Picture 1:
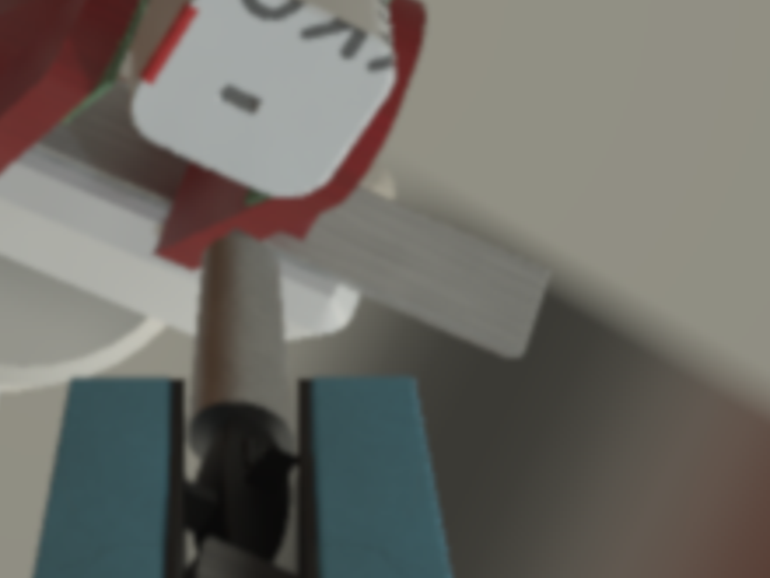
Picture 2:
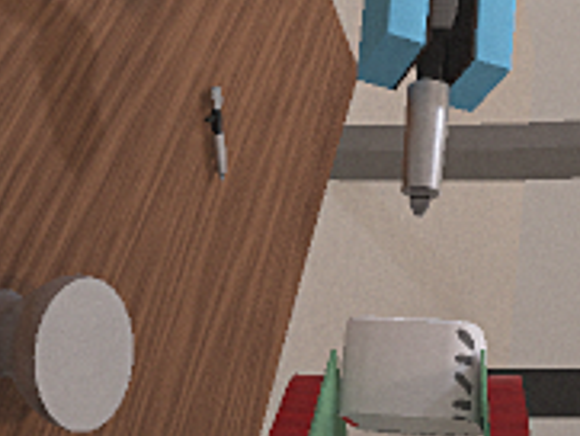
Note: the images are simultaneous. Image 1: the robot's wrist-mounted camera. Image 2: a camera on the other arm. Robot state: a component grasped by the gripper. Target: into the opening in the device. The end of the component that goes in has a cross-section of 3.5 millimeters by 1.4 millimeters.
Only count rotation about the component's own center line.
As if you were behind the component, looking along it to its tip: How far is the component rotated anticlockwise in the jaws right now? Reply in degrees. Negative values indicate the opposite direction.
-29.1
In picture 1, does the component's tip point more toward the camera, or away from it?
away
